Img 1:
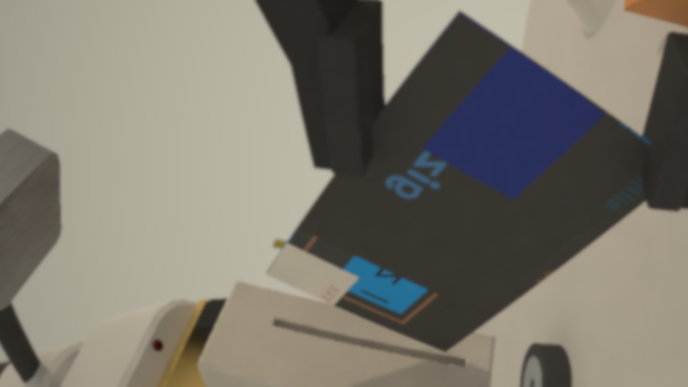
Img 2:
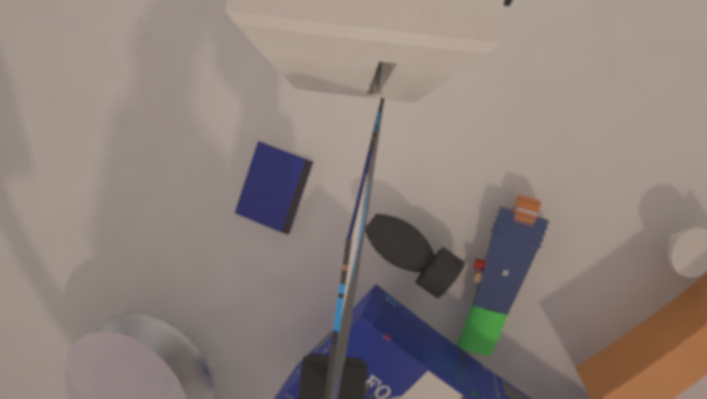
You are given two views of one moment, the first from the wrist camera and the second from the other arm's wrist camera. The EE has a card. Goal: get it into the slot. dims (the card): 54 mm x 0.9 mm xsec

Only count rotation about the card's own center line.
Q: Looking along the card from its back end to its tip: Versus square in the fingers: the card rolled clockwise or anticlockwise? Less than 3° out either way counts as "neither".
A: anticlockwise
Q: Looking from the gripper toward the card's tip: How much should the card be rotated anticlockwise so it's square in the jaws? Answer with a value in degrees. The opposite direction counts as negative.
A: -5
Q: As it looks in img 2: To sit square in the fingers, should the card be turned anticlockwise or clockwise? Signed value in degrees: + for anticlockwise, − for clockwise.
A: 5
